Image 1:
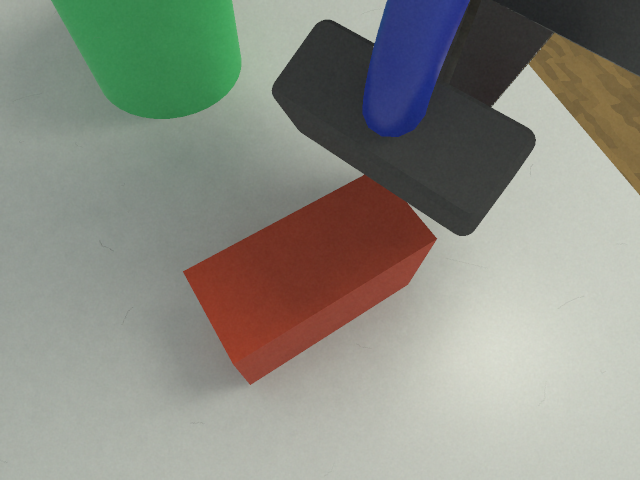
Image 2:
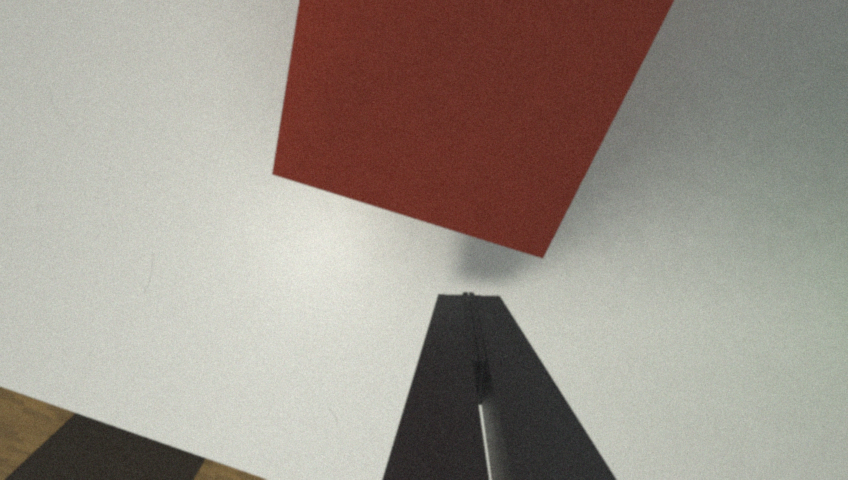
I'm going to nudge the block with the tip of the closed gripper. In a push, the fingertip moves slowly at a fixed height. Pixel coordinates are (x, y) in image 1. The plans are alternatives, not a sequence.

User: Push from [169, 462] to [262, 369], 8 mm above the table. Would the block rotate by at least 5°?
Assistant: No

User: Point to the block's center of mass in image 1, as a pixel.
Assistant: [312, 279]

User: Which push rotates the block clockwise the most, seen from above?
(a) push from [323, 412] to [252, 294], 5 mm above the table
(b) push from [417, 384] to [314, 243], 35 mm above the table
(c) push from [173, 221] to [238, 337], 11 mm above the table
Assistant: (a)
